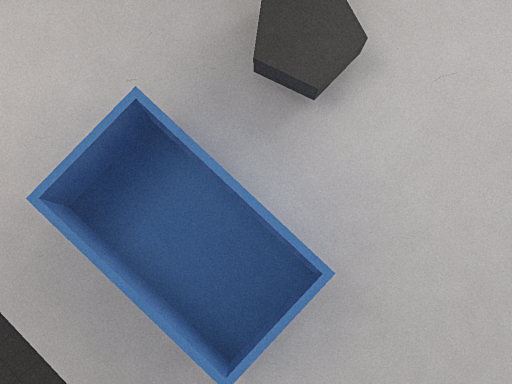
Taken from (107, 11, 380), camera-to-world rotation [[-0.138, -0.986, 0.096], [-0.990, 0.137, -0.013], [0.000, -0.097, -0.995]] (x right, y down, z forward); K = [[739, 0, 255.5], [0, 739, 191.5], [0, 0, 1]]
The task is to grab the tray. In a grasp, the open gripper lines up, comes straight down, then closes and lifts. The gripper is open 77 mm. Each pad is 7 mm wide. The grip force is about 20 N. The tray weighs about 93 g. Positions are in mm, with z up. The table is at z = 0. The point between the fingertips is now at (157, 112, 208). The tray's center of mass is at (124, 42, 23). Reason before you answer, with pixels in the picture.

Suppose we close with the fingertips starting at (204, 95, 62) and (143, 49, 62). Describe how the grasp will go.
Open fingertips: (35, 70) and (158, 193)
Their height above the table: 62 mm
Way in: clear.
Between the pads: nothing. They close 6 mm short of it.
Answer: The fingers miss it, and close on air.
